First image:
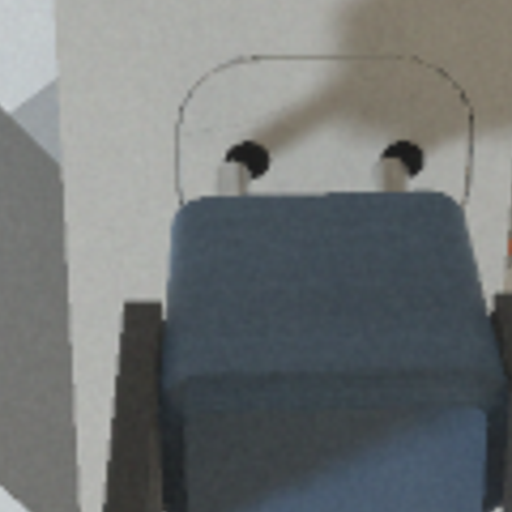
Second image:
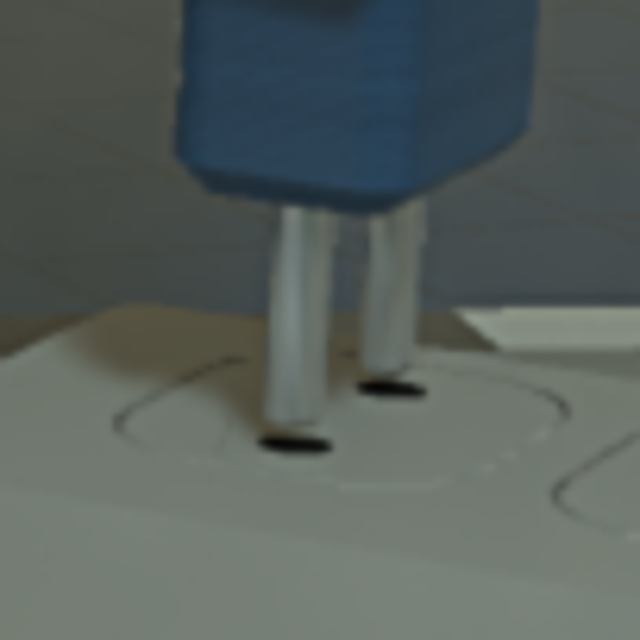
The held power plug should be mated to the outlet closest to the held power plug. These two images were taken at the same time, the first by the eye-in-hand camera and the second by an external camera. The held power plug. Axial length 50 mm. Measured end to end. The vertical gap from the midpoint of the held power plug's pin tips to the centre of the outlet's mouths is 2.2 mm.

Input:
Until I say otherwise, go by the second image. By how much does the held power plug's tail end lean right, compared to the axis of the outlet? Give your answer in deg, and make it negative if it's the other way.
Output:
1

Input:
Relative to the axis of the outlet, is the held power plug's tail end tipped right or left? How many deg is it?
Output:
1° right

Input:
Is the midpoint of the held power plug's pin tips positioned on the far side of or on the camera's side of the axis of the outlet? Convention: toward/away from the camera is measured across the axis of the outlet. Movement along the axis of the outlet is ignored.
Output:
camera's side

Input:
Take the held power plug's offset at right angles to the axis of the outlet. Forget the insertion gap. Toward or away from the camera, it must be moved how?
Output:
Away from the camera

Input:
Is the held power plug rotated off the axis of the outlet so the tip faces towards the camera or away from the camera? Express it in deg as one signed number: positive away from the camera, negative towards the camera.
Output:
0

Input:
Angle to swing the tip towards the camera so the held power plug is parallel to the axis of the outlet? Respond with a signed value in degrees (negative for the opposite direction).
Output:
0

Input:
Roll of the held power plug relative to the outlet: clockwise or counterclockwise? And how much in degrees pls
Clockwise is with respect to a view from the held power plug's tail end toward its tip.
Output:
1° counterclockwise

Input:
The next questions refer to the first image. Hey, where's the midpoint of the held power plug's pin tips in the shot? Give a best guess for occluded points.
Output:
(310, 172)

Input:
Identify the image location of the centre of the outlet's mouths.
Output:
(325, 160)

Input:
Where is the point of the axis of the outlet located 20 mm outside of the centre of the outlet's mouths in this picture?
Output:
(333, 255)

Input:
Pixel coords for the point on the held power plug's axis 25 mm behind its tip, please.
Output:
(321, 299)

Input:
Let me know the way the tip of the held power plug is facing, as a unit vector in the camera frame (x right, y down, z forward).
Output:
[-0.04, -0.40, 0.91]

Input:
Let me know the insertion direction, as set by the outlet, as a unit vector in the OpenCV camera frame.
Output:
[-0.03, -0.39, 0.92]

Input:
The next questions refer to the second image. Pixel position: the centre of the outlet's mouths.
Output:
(344, 416)

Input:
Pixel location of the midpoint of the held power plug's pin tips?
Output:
(339, 394)

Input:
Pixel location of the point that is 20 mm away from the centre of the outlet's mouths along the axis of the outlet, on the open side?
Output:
(357, 154)

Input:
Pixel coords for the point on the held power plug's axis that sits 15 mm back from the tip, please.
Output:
(352, 196)

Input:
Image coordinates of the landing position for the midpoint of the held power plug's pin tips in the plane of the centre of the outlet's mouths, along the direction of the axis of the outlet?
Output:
(338, 422)

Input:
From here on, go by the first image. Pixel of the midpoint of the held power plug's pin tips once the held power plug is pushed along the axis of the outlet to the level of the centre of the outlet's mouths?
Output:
(310, 163)

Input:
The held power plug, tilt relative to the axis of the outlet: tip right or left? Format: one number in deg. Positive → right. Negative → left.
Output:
0

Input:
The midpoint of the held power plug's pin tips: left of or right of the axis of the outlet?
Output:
left

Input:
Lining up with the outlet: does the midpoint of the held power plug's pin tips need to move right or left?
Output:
right
